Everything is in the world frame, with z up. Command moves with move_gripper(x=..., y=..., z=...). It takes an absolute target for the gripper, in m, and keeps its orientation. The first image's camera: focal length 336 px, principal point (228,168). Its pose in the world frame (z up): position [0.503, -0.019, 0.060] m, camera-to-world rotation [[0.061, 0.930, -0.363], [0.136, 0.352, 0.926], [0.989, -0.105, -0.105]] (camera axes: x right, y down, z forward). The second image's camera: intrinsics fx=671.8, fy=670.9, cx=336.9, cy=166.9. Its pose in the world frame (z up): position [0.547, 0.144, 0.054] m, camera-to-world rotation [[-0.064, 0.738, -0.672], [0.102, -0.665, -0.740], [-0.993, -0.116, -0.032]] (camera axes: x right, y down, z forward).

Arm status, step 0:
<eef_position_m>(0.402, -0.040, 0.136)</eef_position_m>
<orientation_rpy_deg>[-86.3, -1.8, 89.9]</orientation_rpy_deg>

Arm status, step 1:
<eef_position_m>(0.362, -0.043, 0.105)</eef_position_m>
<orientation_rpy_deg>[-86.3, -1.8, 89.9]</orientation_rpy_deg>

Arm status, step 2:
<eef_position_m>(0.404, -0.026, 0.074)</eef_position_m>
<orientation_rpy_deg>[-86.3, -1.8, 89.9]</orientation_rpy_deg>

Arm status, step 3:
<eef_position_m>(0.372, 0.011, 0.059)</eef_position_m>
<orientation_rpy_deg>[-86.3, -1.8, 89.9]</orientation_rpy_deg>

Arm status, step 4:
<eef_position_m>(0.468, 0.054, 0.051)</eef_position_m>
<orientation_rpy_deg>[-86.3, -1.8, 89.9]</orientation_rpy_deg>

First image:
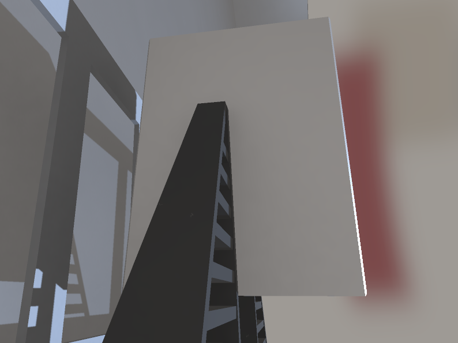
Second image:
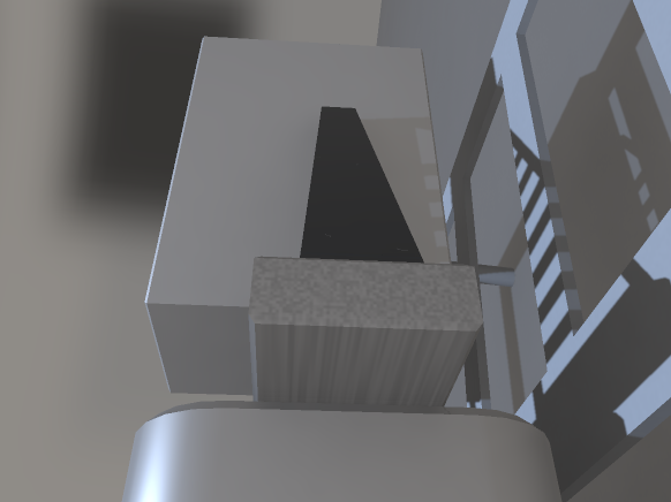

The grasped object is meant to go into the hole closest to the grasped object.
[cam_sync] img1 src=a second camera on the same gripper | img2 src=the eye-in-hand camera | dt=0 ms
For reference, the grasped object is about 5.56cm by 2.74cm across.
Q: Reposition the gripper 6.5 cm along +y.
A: move_gripper(x=0.468, y=0.119, z=0.051)
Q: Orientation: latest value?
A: [-86.3, -1.8, 89.9]
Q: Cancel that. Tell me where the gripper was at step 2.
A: (0.404, -0.026, 0.074)
